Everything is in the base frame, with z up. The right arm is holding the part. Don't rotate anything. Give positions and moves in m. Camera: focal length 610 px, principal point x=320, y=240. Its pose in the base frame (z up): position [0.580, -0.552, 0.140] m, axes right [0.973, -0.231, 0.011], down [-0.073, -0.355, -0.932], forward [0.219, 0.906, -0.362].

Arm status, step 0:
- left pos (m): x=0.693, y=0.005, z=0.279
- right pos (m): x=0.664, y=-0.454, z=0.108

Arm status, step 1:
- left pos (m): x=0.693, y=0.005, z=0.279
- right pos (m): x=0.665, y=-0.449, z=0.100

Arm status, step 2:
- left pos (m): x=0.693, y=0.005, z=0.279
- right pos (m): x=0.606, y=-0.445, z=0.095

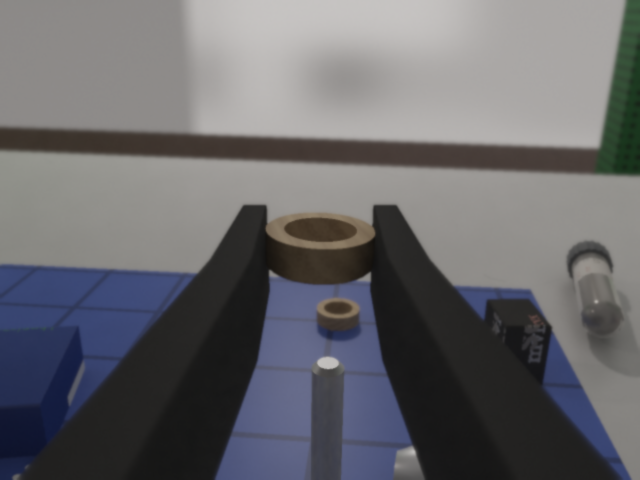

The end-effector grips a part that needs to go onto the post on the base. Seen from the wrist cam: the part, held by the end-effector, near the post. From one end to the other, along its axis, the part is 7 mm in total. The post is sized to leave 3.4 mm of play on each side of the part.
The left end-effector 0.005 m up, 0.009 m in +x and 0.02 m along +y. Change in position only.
x=0.009, y=0.020, z=0.005
